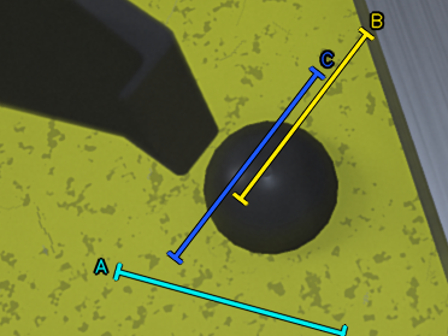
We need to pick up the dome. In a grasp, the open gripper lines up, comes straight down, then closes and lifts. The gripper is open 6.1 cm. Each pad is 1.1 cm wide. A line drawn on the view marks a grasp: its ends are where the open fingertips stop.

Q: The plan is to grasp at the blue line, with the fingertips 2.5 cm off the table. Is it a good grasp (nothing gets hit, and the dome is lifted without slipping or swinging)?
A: No.
